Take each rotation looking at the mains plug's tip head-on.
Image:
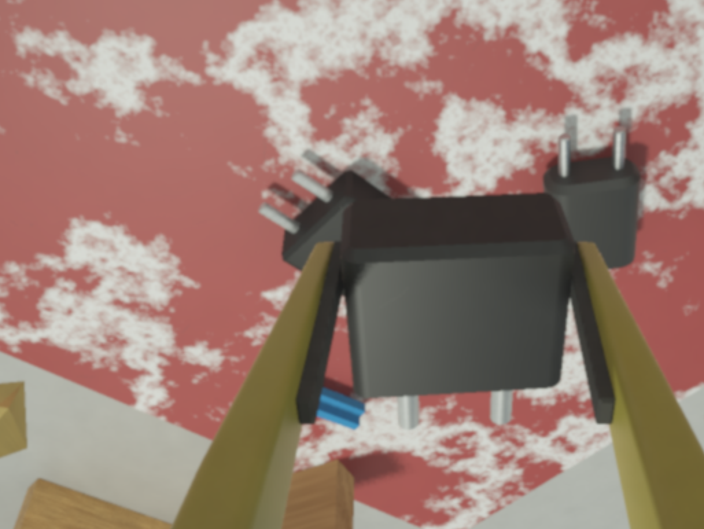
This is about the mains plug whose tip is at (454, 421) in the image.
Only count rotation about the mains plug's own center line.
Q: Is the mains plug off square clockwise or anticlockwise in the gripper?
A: Clockwise
